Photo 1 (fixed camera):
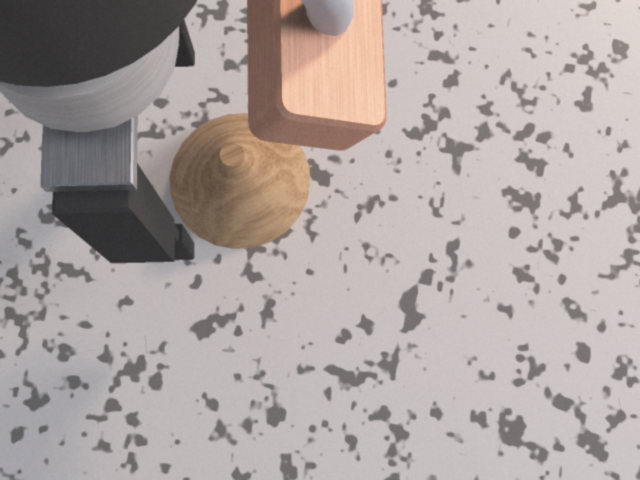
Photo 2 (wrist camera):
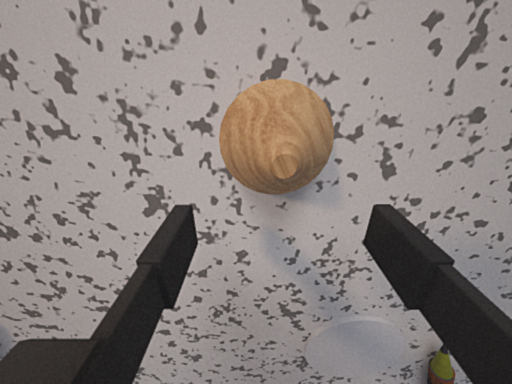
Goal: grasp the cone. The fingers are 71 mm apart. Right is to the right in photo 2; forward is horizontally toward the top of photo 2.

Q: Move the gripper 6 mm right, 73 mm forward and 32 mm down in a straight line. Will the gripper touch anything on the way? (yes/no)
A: no
